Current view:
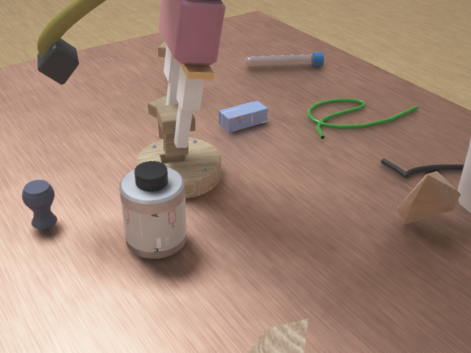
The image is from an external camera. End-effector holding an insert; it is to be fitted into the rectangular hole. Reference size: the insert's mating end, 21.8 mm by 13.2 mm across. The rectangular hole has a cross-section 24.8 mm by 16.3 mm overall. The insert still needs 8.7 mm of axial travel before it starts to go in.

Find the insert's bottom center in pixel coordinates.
[175, 151]
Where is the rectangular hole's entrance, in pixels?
[173, 157]
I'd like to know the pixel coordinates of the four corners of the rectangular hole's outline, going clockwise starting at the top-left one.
[159, 154], [184, 151], [187, 160], [162, 163]
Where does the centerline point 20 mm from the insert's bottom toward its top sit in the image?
[175, 134]
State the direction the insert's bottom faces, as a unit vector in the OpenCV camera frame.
[-0.06, 0.81, 0.58]
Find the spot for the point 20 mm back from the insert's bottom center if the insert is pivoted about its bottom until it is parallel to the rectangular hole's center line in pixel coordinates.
[174, 134]
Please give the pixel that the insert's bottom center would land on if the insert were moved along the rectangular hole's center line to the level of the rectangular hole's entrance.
[176, 159]
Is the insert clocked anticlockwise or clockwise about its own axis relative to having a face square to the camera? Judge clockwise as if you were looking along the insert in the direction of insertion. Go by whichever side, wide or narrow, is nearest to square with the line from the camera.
Anticlockwise
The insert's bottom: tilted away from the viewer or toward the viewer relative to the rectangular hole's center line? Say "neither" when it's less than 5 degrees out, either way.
neither
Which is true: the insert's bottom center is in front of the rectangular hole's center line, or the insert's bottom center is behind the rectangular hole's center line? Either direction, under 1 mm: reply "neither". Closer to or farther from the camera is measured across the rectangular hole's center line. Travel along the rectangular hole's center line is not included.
In front
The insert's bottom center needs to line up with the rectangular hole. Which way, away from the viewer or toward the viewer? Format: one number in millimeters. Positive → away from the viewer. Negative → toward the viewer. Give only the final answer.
3.6
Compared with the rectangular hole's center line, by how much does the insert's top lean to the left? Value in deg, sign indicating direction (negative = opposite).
-2
